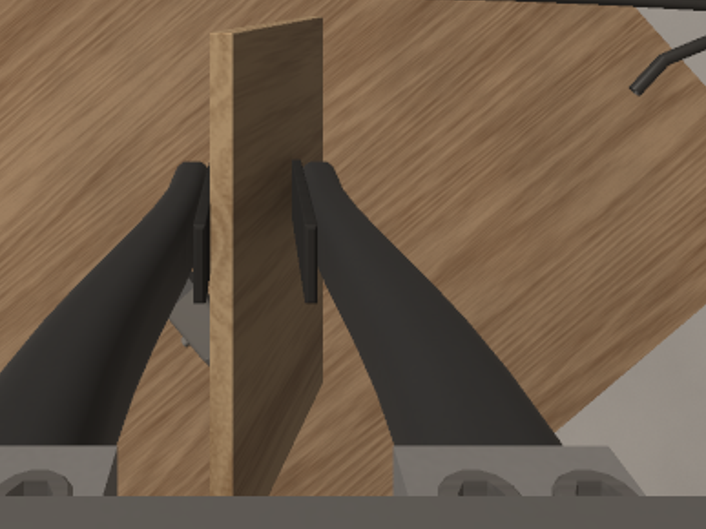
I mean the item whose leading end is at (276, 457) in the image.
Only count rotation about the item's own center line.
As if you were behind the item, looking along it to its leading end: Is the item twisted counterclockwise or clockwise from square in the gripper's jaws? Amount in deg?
Clockwise, 19°
